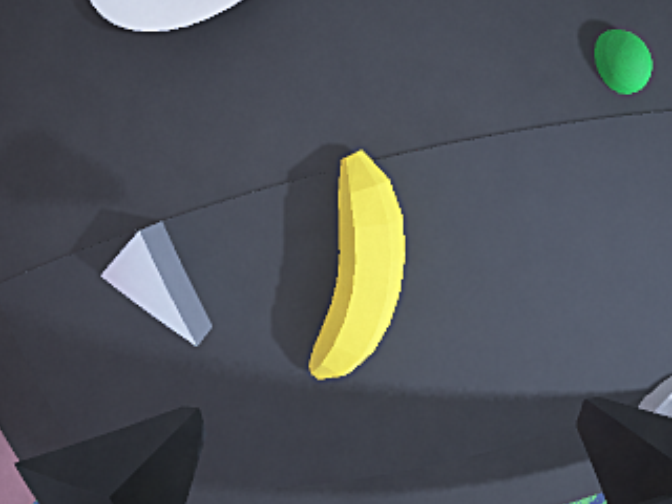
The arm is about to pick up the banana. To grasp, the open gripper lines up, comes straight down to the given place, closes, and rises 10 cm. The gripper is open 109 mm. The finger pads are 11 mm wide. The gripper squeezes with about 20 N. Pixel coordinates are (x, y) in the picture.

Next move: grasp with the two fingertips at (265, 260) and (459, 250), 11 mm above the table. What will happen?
It's held firmly, and lifts cleanly.
